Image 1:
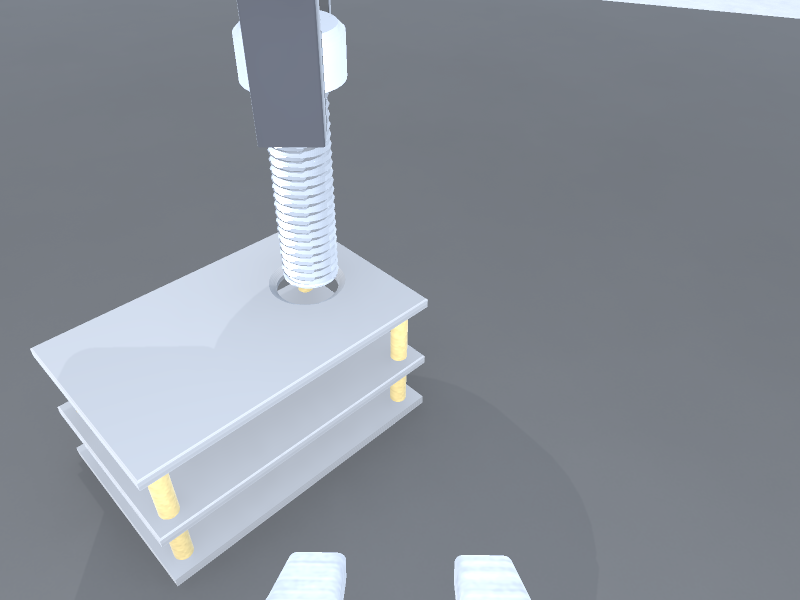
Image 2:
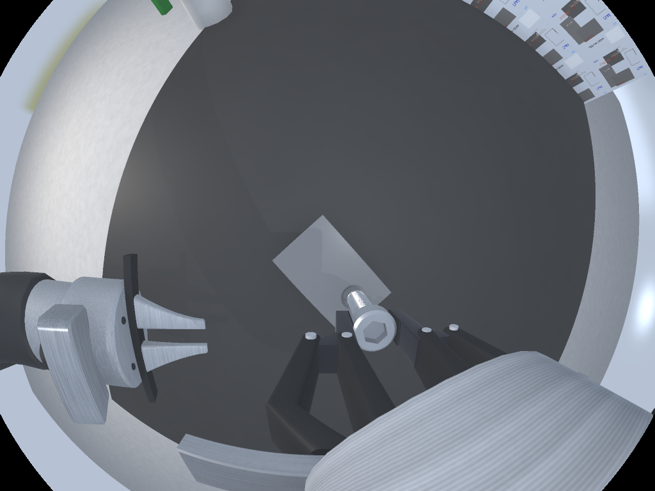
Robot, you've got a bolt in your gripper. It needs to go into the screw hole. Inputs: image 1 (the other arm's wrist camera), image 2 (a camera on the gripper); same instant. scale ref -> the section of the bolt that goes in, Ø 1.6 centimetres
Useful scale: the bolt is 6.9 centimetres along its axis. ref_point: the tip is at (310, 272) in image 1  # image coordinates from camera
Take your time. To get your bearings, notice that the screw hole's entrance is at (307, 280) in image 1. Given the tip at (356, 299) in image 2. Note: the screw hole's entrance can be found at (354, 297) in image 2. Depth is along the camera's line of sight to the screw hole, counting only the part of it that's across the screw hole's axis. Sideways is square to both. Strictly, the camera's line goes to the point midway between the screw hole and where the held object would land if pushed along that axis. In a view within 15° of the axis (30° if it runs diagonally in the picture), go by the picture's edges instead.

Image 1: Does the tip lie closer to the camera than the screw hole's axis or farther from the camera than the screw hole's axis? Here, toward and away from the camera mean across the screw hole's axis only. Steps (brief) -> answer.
Image 1: tip at (310, 272), screw hole at (307, 280)
Image 2: tip at (356, 299), screw hole at (354, 297)
Let g be the gap along the axis, d the offset away from image 1's camera, and s the offset to the right in image 1
s ≈ 1.2 mm
In image 1 it looks 2.2 mm out along the axis: 0.79 g + 0.61 d = 2.2
In image 2 it looks 1.1 mm across the axis (right is positive): 0.93 d - 0.37 s = 1.1
Solving: g = 1.5 mm, d = 1.7 mm
Final answer: Farther
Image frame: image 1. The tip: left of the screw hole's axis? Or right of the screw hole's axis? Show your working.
Tip at (310, 272), screw hole at (307, 280)
Gap along the axis ≈ 1.4 mm
Pushed straight in, it lands at (311, 276)
Its miss has a component of 4.3 px right
Scale that way ≈ 3.54 px/mm
Offset = 4.3 / 3.54 = 1.2 mm
Final answer: Right
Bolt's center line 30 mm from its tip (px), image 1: (302, 179)
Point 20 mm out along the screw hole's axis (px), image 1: (301, 221)
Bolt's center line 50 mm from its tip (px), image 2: (368, 320)
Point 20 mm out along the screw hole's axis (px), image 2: (357, 304)
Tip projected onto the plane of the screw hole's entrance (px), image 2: (356, 298)
